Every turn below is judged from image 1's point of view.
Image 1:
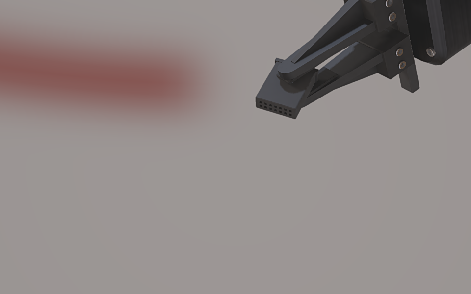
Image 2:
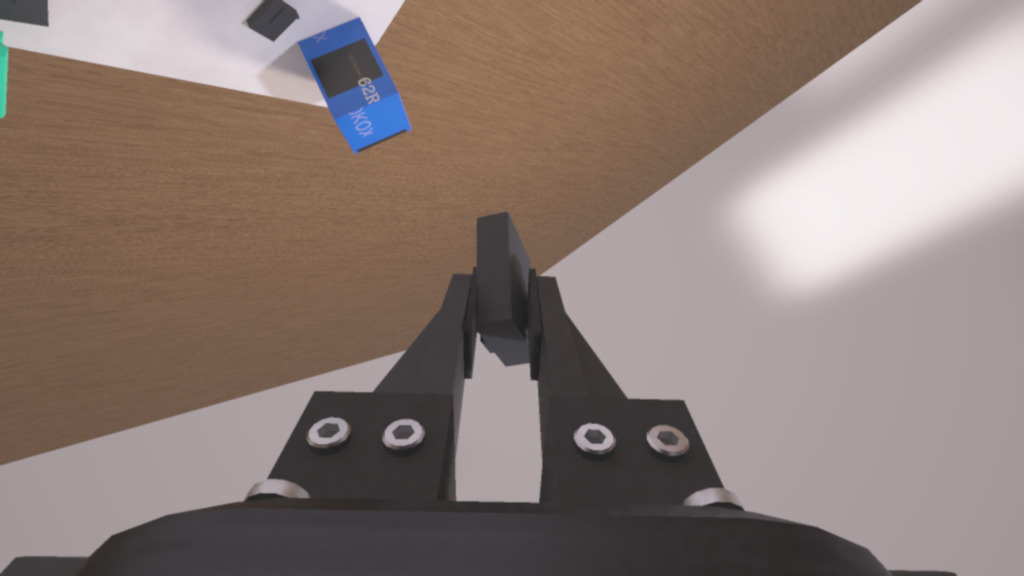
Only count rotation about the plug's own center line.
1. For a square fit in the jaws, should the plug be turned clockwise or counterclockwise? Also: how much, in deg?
Counterclockwise, 18.1°
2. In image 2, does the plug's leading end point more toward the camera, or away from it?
Away
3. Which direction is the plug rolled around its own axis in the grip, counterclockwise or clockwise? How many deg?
Clockwise, 18.1°
